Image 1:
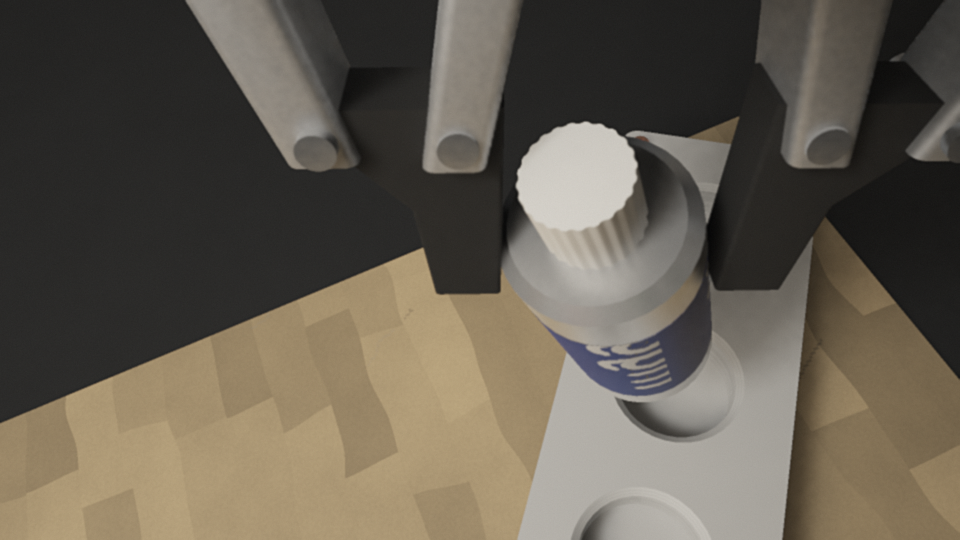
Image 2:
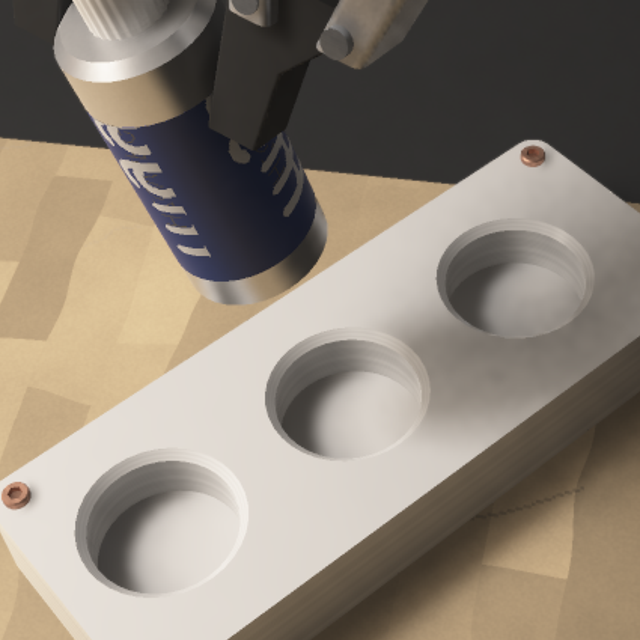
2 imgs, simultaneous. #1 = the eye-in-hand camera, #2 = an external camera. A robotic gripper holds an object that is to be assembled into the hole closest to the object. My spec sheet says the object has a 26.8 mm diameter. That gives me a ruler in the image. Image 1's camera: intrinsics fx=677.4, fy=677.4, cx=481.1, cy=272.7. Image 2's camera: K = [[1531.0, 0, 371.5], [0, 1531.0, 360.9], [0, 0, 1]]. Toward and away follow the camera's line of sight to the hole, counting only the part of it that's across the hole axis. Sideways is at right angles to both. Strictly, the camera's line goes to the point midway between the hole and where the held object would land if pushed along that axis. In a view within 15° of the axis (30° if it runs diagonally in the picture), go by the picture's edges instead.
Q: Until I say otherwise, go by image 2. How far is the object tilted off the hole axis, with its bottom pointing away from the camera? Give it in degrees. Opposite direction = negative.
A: -2
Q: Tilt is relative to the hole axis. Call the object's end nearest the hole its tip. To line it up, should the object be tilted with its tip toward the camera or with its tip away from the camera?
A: Tilt it 2° with its tip away from the camera.
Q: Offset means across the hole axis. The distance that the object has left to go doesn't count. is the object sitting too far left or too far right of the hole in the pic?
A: too far left
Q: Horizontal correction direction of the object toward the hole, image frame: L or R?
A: R
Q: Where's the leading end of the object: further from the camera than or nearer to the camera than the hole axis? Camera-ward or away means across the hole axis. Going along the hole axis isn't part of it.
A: Further
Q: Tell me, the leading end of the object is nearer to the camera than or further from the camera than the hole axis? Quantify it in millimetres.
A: 4.4 mm further
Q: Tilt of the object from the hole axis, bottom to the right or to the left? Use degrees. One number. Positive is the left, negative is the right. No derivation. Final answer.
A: -13
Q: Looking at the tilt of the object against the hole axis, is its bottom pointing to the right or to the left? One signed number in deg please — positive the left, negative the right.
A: -13
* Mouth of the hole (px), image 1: (676, 377)
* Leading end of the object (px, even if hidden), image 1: (642, 337)
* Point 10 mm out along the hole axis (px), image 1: (681, 363)
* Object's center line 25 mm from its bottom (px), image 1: (626, 299)
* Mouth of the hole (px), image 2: (347, 392)
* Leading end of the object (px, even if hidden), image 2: (260, 253)
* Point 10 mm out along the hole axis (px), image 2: (343, 361)
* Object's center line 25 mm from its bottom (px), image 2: (209, 157)
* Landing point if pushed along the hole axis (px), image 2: (284, 384)
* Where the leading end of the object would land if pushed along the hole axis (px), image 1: (630, 398)
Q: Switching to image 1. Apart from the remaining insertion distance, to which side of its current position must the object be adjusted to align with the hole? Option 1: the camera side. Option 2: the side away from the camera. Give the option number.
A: 2
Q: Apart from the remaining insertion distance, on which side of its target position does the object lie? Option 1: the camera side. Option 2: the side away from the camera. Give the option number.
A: 1
